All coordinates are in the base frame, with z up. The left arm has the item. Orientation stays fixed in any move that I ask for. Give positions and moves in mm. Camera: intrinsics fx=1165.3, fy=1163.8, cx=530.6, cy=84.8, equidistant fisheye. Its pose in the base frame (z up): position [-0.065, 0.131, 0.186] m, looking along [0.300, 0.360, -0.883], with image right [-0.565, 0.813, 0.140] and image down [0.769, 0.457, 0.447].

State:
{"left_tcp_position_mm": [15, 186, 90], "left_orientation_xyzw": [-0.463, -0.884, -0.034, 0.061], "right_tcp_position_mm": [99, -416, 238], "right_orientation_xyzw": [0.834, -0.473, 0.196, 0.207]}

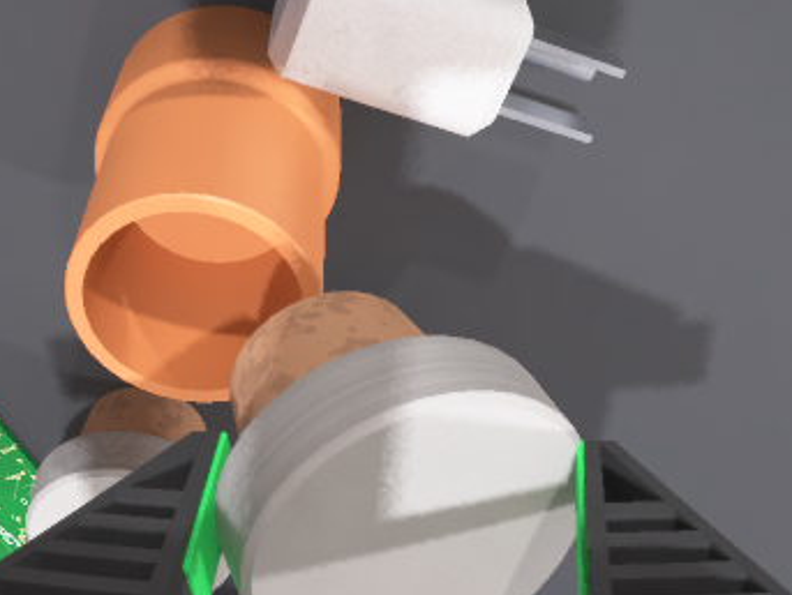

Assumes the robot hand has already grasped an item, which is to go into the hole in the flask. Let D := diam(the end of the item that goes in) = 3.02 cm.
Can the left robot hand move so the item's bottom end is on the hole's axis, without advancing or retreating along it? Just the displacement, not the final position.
[7, -18, 0]
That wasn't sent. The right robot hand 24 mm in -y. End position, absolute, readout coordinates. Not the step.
[99, -440, 238]
